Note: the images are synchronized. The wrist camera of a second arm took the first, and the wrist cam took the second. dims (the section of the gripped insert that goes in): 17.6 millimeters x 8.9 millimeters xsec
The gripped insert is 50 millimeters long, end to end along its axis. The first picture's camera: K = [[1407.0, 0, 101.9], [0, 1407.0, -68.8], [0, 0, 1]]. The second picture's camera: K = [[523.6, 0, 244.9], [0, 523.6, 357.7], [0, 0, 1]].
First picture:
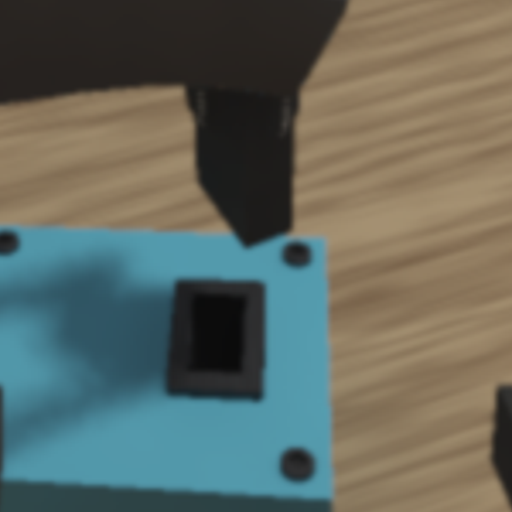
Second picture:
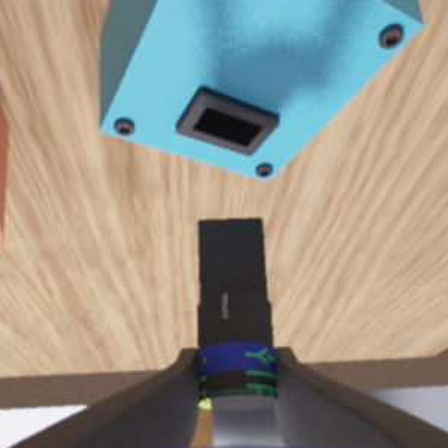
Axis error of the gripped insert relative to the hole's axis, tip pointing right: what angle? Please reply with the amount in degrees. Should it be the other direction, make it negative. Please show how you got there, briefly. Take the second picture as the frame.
Tip at (230, 226)
30 mm back along its center line: (235, 328)
If it were straight, that would be at (238, 328)
The difference has a component of 3.2 px left
At about 3.83 px/mm, that's 3.2 / 3.83 = 0.8 mm
Its rear end leans asin(0.8 / 30) = 2° that way, so its tip points right
So: 2
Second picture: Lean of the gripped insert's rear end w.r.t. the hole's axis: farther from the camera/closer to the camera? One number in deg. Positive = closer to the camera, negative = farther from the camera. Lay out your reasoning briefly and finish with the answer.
Tip at (230, 226)
30 mm back along its center line: (235, 328)
If it were straight, that would be at (238, 328)
The difference has a component of 0.8 px closer to the camera
At about 1.27 px/mm, that's 0.8 / 1.27 = 0.6 mm
Its rear end leans asin(0.6 / 30) = 1° that way, so its tip points farther from the camera
So: 1
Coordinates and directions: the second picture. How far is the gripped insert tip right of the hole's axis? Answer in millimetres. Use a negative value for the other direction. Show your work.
Tip at (230, 226), hole at (228, 128)
Gap along the axis ≈ 28.5 mm
Pushed straight in, it lands at (223, 139)
Its miss has a component of 5.4 px left
Scale that way ≈ 3.47 px/mm
Offset = 5.4 / 3.47 = 1.6 mm
So: -1.6
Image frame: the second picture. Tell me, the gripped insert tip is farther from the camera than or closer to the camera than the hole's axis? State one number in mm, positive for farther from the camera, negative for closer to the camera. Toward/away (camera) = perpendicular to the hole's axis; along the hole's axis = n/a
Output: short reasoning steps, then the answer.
The second picture: tip at (230, 226), hole at (228, 128)
The first picture: tip at (243, 208), hole at (217, 330)
Let g be the gap along the axis, d the offset away from the second picture's camera, and s the offset to the right in the second picture
s ≈ -1.6 mm
In the second picture it looks 24.8 mm out along the axis: 0.77 g + 0.64 d = 24.8
In the first picture it looks 4.7 mm across the axis (right is positive): 0.88 d - 0.47 s = 4.7
Solving: g = 28.5 mm, d = 4.5 mm
So: 4.5
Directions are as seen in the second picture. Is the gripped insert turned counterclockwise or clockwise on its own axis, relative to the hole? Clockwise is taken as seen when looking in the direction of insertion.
Counterclockwise
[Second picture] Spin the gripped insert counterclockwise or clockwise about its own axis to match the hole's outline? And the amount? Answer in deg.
Clockwise, 30°
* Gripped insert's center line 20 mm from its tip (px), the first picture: (242, 117)
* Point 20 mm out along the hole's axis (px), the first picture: (215, 248)
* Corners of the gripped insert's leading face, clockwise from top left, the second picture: (199, 219), (261, 217), (259, 233), (201, 235)
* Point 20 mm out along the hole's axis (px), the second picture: (233, 190)
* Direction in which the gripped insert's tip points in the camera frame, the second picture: [-0.05, -0.95, 0.29]
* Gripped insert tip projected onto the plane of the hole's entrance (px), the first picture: (244, 327)
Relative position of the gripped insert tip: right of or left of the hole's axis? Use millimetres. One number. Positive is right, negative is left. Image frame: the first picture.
4.7
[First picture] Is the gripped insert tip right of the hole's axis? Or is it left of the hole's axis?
Right
